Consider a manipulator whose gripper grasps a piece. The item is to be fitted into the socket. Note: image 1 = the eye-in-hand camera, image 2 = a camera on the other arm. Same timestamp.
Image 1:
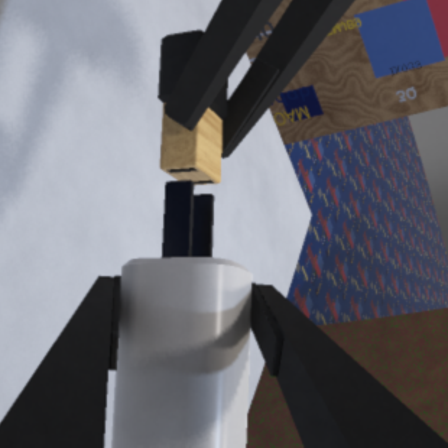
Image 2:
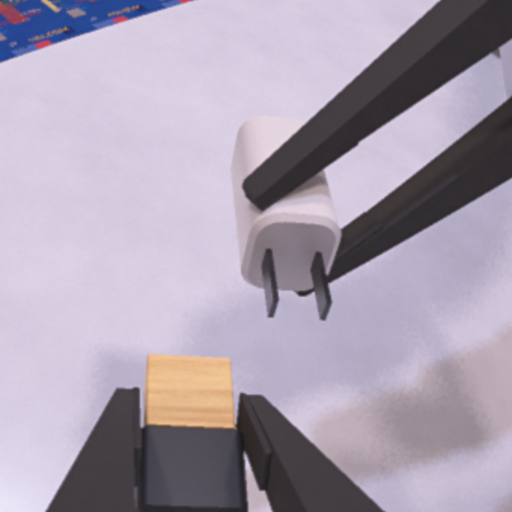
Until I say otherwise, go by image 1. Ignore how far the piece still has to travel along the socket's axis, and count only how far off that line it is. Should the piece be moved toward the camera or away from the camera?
away from the camera

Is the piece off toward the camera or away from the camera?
toward the camera

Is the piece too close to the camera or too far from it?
Too close
